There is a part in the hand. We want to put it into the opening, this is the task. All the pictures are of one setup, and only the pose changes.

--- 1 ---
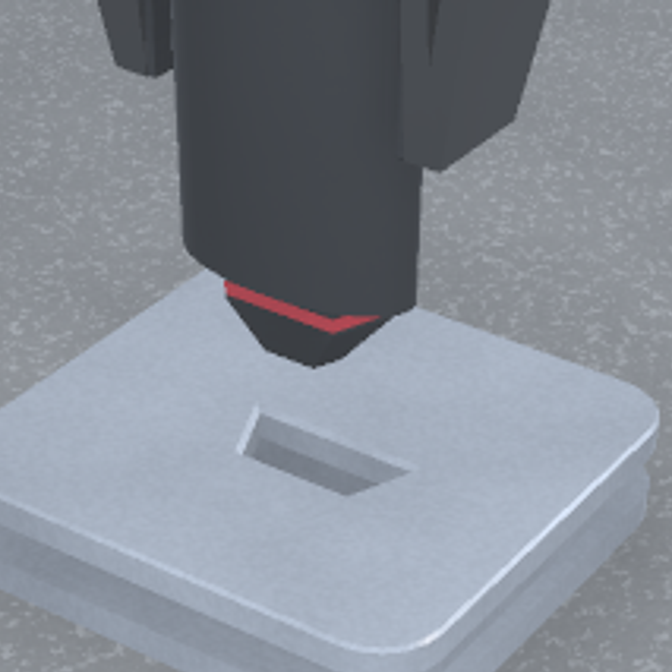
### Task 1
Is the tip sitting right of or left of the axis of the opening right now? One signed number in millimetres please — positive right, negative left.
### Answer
-1.6

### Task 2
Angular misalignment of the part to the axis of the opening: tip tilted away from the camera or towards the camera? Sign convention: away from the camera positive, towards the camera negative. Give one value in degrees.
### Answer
0

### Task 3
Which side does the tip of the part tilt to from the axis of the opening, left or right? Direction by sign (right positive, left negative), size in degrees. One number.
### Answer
0

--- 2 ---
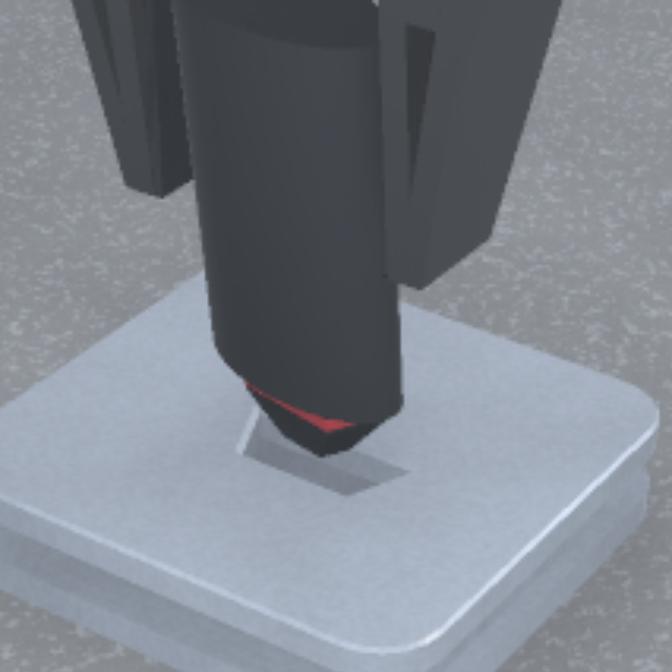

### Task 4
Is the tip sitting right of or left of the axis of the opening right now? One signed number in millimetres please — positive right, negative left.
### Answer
-0.2

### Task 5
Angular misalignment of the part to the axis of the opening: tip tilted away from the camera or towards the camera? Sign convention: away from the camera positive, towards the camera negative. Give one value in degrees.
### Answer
2

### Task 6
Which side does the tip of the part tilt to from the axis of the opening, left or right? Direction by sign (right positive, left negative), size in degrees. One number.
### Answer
4

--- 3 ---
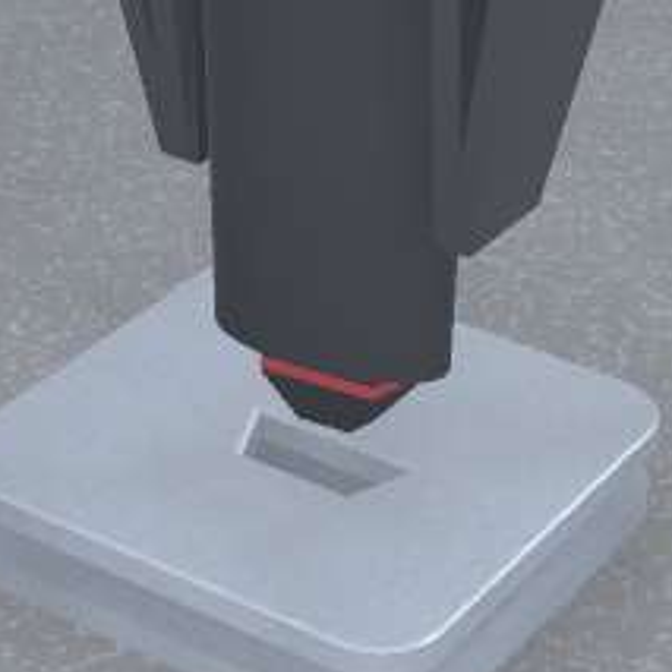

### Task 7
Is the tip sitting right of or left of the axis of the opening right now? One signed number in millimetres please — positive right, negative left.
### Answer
1.5

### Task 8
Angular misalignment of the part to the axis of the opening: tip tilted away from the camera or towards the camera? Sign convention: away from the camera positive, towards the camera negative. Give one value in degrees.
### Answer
0

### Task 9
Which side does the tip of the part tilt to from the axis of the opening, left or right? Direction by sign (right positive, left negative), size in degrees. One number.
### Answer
0
